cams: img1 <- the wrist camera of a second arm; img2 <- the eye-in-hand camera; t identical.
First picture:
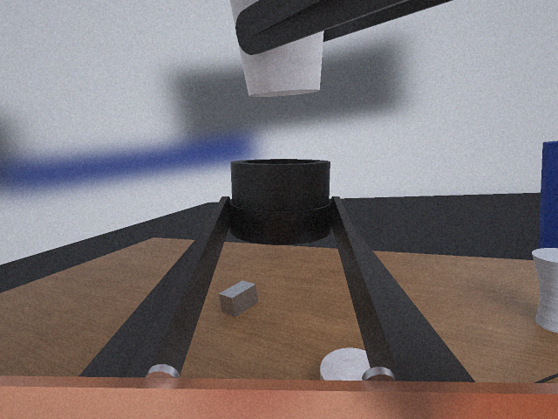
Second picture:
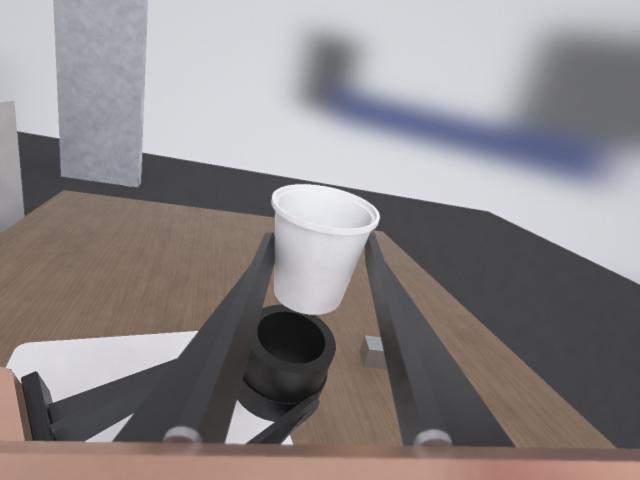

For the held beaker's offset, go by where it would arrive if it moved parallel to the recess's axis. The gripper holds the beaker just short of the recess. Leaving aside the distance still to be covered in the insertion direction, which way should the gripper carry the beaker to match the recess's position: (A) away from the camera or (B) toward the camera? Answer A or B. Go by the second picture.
A

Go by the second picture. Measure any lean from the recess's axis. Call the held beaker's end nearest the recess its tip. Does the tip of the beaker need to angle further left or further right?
Further left

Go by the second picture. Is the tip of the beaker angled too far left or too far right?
Too far right

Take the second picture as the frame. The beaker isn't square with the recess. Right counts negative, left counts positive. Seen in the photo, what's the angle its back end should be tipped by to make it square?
-6°
